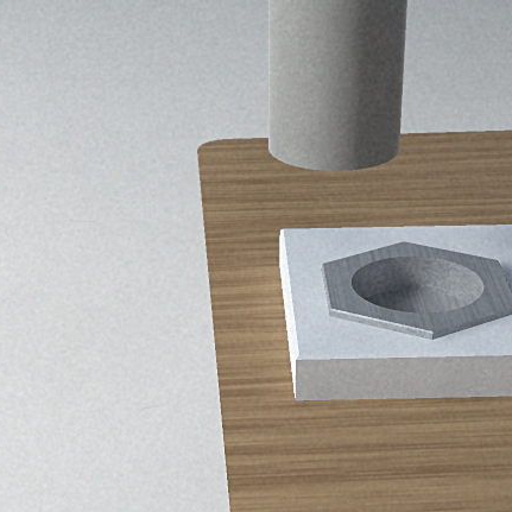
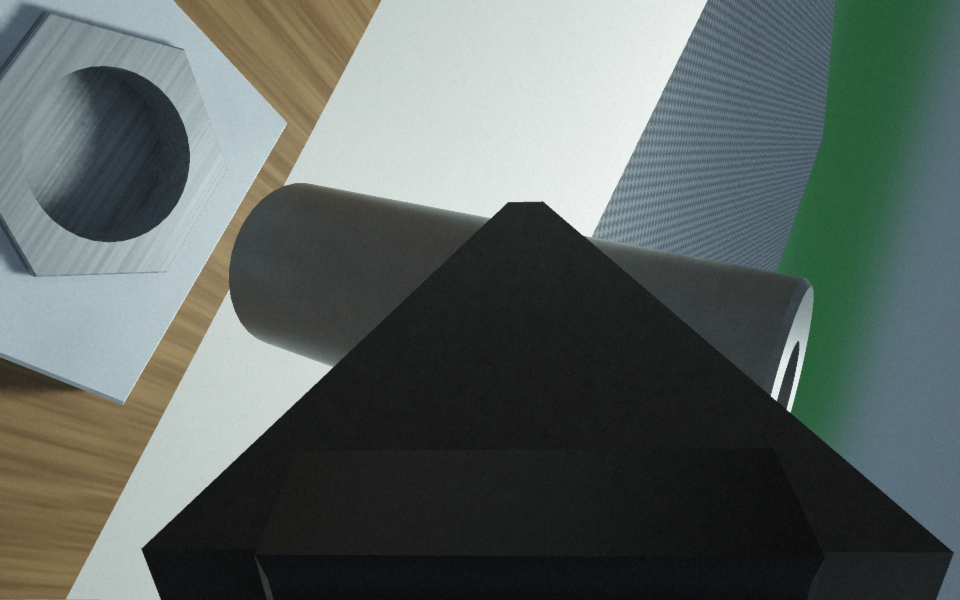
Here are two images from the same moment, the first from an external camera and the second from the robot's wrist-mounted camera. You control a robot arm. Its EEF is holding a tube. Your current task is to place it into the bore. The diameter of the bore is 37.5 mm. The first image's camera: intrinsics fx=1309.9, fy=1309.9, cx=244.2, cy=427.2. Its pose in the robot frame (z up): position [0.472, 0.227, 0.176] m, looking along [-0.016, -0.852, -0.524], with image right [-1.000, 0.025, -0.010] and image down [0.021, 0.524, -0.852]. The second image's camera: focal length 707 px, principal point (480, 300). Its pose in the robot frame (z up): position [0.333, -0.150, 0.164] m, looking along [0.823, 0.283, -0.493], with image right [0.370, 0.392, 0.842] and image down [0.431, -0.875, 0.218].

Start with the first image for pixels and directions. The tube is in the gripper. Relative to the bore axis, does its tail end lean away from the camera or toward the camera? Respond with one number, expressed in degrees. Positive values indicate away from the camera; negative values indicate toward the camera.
0

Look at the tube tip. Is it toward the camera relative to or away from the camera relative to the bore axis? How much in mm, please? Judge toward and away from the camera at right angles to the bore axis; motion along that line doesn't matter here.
away, 2 mm

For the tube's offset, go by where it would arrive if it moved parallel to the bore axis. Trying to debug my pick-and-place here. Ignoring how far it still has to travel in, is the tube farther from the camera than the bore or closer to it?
Farther

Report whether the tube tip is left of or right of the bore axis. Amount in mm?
left, 25 mm

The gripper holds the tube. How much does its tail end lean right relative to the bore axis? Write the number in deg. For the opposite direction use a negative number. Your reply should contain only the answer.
0
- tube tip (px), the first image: (333, 147)
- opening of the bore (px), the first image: (417, 283)
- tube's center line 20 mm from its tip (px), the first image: (335, 74)
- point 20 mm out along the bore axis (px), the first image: (421, 217)
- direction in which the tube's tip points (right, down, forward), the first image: [0.01, 0.85, 0.52]
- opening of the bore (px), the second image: (114, 156)
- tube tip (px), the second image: (296, 265)
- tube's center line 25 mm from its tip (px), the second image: (386, 289)
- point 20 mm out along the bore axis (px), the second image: (172, 168)
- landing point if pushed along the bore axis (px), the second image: (182, 234)
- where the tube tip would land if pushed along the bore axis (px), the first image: (330, 277)

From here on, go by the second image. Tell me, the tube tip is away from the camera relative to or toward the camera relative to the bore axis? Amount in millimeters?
away, 21 mm

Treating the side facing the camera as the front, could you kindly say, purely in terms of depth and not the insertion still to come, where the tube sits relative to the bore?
Behind it
